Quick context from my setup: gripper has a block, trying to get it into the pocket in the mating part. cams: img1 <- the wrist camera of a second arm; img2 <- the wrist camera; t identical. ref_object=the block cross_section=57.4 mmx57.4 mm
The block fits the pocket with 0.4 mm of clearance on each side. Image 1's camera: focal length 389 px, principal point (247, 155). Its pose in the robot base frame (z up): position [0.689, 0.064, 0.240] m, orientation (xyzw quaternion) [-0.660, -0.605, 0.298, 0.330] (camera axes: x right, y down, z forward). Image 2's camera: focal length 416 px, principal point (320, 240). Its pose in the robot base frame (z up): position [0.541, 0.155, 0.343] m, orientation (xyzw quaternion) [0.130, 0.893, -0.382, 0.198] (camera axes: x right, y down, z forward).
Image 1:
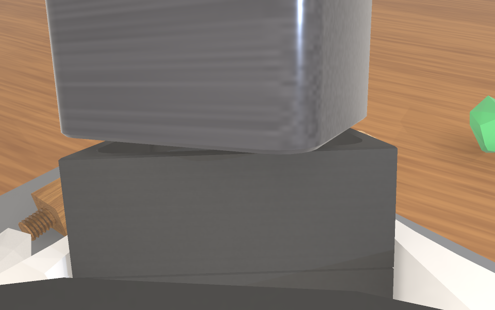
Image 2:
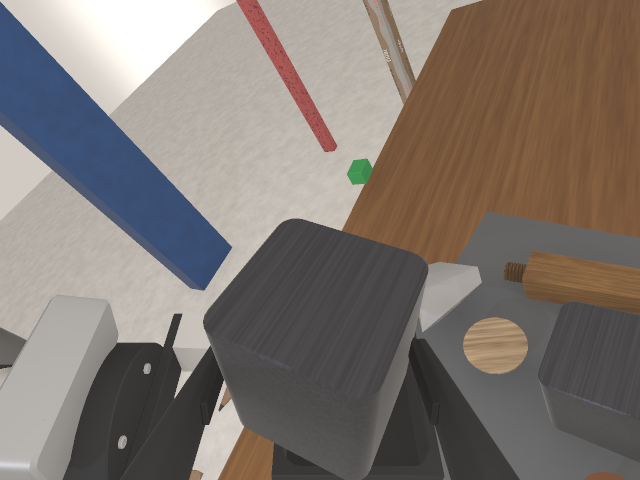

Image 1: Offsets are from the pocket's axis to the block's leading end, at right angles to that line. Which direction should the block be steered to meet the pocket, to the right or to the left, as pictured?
It should be steered to the right.
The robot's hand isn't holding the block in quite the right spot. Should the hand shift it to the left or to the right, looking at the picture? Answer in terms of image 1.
It should shift it to the right.
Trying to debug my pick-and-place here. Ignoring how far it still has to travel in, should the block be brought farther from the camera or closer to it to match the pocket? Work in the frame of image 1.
Farther
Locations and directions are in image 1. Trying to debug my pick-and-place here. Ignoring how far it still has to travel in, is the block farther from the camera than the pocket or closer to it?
Closer
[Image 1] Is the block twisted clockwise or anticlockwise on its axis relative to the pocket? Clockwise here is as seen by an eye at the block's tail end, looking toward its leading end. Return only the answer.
clockwise
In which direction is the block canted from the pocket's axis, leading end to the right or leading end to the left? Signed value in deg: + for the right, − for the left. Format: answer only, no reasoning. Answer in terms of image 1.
-1
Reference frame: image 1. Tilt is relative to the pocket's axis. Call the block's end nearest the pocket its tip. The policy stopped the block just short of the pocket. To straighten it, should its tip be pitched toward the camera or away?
Its tip should be pitched toward the camera.
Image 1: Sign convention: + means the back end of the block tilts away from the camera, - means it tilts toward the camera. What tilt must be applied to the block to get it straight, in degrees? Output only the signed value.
+2
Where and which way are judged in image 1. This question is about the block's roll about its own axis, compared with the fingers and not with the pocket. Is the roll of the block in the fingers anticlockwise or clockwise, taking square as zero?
clockwise
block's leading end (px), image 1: (230, 125)
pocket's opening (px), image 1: (233, 132)
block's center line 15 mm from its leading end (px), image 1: (228, 61)
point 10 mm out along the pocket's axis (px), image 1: (231, 95)
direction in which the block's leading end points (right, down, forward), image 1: [0.02, 0.98, 0.21]
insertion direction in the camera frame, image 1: [0.04, 0.98, 0.17]
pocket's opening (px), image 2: (353, 393)
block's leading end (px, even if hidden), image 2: (325, 389)
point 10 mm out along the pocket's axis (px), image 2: (354, 382)
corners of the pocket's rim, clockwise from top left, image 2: (289, 336), (409, 337), (433, 466), (281, 466)
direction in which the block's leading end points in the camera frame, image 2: [0.03, 0.72, 0.69]
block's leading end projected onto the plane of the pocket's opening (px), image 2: (325, 393)
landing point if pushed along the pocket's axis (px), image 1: (230, 138)
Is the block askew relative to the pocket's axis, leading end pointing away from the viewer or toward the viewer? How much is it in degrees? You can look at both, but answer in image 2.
away, 1 deg
